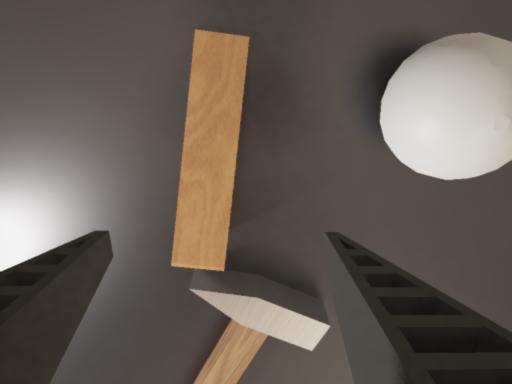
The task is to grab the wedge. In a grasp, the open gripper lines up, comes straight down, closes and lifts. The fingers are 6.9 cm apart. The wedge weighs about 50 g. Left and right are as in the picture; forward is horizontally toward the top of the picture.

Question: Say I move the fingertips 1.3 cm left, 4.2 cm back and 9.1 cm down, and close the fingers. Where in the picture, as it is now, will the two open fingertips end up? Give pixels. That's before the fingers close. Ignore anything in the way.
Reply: (157, 224) and (269, 225)

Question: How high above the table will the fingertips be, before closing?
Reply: 1.5 cm

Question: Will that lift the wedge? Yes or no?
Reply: Yes

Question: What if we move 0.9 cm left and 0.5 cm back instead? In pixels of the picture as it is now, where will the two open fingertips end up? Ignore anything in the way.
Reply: (86, 256) and (295, 257)

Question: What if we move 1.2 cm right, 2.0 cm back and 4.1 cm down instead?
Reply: (177, 233) and (327, 234)

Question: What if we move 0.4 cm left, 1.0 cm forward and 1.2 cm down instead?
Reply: (107, 198) and (306, 200)
